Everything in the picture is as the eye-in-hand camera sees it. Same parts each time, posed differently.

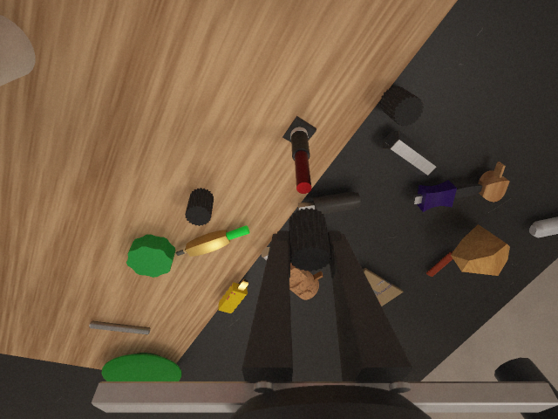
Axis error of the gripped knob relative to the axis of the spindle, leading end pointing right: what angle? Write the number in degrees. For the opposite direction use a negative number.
0

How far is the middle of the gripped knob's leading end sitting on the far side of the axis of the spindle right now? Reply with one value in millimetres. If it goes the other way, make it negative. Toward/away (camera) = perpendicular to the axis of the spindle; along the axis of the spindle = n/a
0.0

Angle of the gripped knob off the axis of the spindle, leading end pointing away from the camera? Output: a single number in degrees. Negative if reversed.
0
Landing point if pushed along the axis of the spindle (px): (304, 188)
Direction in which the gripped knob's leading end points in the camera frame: [0.00, -0.70, 0.71]

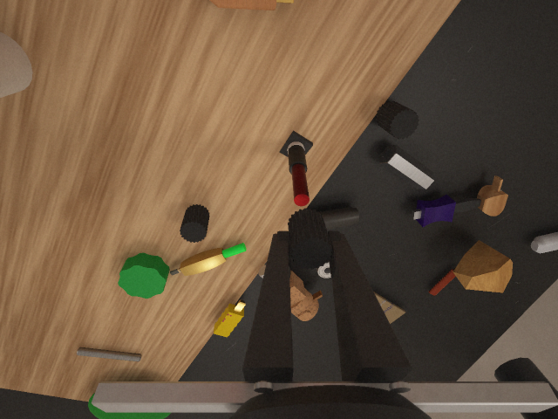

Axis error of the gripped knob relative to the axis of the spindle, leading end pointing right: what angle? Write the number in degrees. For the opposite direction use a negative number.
-2

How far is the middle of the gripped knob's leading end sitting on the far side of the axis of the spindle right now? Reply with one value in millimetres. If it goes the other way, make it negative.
+1.1

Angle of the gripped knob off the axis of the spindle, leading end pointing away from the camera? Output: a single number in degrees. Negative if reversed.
+8
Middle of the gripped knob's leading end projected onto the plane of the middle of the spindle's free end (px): (303, 201)
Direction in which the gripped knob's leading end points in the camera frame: [-0.03, -0.53, 0.85]

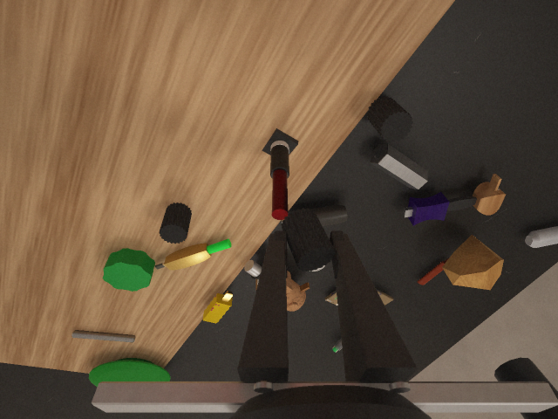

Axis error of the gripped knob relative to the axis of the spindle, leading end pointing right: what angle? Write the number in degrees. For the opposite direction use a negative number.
-17

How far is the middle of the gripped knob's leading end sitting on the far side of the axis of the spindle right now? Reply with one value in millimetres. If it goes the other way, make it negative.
-1.4
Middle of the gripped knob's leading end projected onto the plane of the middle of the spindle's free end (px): (298, 212)
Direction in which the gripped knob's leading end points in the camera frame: [-0.30, -0.71, 0.64]

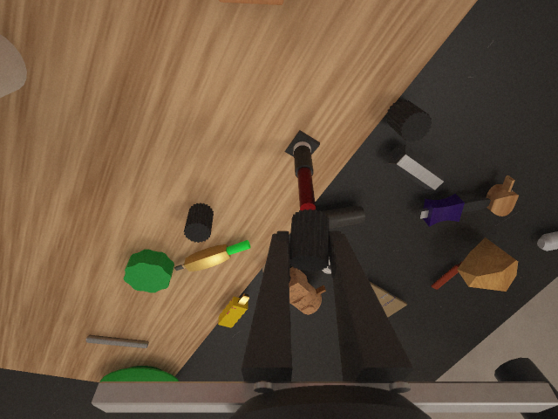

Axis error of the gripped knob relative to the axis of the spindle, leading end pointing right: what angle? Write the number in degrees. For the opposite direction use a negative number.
+7

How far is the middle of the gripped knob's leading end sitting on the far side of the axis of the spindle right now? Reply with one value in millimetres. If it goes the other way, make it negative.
-4.7

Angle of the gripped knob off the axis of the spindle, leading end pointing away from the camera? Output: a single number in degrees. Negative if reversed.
-12
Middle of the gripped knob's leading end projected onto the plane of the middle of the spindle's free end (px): (308, 201)
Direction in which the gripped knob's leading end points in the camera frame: [0.10, -0.84, 0.53]

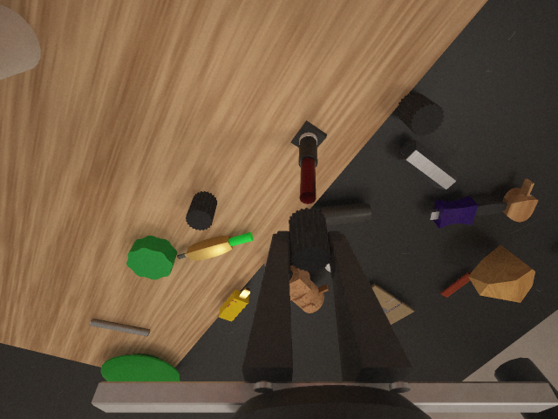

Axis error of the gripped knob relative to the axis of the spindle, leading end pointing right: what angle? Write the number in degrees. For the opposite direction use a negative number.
-4

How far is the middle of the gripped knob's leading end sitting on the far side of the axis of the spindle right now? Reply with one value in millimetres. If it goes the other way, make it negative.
+3.9

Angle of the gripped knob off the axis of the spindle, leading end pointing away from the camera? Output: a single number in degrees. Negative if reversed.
-1
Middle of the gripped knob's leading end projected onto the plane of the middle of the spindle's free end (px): (307, 203)
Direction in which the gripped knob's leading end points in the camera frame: [0.00, -0.70, 0.71]

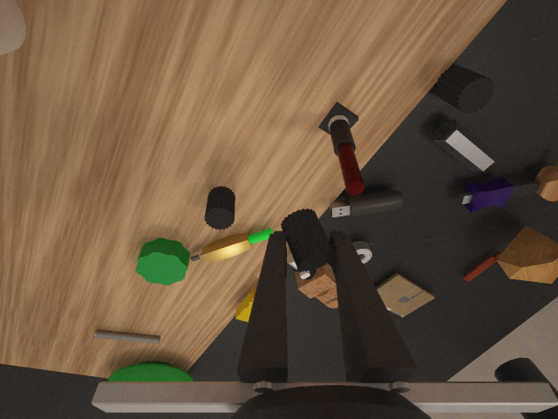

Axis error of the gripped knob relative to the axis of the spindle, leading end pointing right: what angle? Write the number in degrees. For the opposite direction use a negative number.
-16

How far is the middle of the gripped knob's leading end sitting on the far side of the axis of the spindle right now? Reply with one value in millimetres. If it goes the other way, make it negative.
+10.6

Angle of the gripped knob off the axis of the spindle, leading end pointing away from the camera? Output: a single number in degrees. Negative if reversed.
-13
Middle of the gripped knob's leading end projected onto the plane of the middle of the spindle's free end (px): (297, 214)
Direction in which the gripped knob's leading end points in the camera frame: [-0.32, -0.78, 0.53]

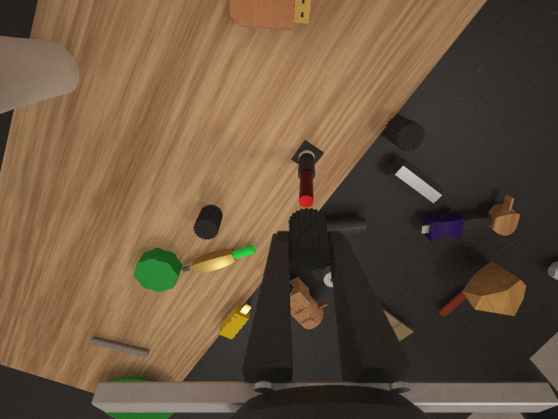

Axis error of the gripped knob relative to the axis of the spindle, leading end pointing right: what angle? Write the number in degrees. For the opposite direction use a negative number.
-4

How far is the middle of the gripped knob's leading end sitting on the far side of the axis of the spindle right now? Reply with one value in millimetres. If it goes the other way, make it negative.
-5.6

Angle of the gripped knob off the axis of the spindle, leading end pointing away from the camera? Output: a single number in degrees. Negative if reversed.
-9
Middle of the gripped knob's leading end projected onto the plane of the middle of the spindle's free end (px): (307, 192)
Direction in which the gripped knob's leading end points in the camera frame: [0.00, -0.70, 0.71]

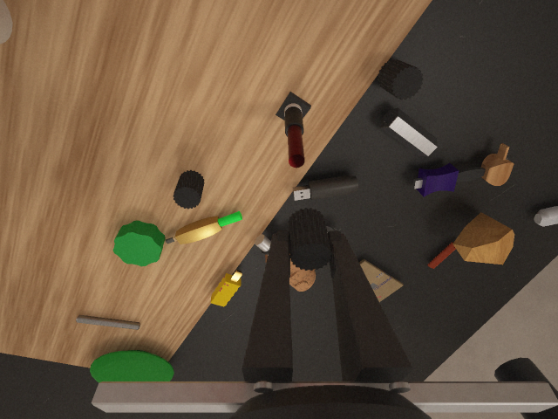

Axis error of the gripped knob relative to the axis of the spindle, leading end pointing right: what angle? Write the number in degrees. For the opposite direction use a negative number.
-2

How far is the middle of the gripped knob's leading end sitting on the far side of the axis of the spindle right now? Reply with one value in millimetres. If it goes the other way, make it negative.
+17.4

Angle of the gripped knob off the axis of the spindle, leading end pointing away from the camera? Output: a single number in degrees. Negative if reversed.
+4
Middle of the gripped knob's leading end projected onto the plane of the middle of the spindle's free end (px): (303, 188)
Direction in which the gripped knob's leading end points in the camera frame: [-0.02, -0.63, 0.77]
